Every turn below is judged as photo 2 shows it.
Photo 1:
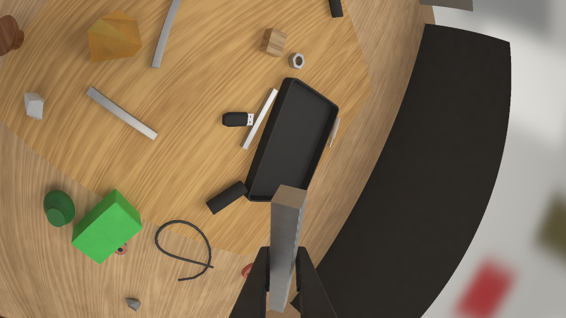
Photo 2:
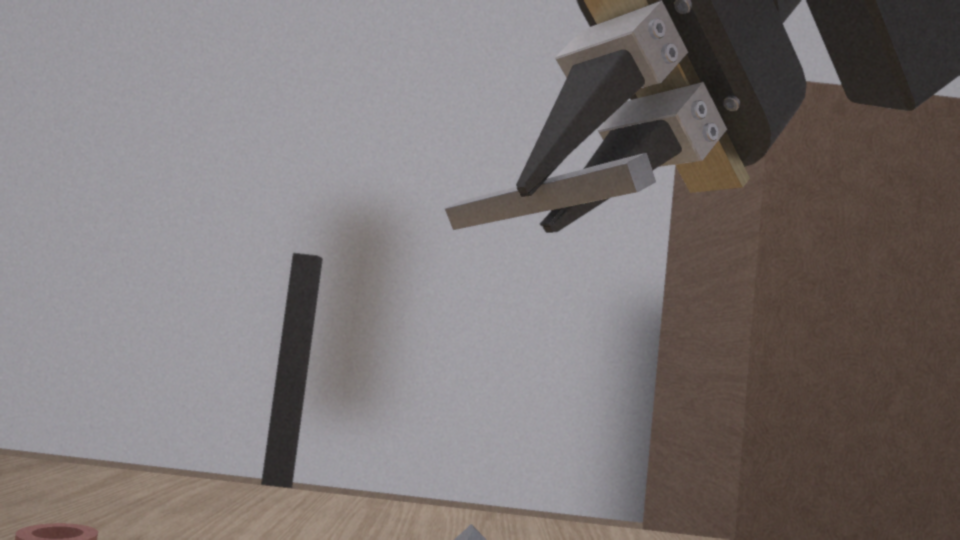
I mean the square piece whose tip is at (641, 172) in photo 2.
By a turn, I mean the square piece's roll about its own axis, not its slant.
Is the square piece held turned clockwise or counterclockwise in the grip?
clockwise

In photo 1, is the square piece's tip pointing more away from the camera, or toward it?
toward

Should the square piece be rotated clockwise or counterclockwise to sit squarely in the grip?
counterclockwise

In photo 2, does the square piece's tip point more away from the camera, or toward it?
toward
